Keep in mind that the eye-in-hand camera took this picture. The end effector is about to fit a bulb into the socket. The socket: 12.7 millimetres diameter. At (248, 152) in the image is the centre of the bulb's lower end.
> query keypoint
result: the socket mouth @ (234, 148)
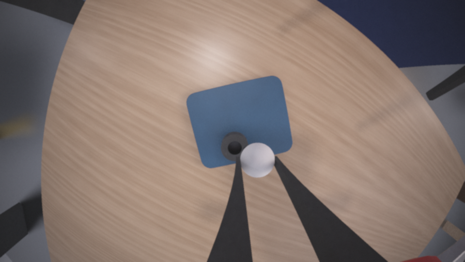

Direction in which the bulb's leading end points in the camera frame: [-0.16, -0.11, 0.98]
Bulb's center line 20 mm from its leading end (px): (254, 157)
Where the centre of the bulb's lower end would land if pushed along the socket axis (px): (247, 148)
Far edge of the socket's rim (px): (235, 154)
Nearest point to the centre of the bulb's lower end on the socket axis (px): (234, 152)
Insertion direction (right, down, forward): [0.00, -0.19, 0.98]

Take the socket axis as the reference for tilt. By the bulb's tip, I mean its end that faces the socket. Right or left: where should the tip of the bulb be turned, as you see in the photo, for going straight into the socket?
right
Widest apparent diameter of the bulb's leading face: 14 px
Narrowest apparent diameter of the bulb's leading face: 13 px

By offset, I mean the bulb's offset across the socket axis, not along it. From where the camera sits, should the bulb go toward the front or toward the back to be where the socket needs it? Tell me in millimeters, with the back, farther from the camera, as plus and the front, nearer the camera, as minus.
-1.9 mm

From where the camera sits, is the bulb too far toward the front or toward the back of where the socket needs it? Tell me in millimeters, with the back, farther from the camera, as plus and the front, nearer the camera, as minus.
+1.9 mm
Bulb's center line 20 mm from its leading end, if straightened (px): (250, 160)

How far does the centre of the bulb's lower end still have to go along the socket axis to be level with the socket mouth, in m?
Can't tell exactly at this size: probably 0.0050 to 0.0240 m. A closer look would settle it.
